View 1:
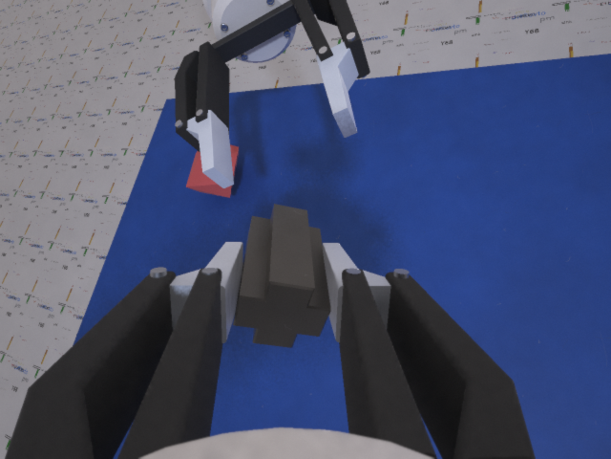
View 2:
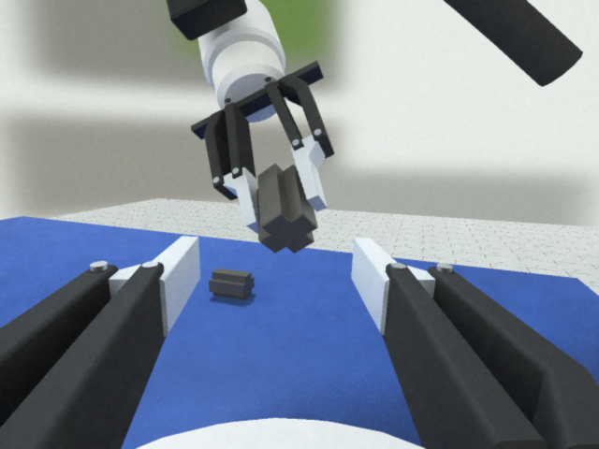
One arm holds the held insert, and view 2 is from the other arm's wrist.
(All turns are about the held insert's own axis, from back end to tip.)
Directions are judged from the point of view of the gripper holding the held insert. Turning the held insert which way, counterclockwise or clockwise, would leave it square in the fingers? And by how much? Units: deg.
11.9 degrees counterclockwise
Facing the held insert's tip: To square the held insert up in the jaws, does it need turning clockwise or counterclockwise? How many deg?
11.9 degrees clockwise
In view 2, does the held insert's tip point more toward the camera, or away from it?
Toward
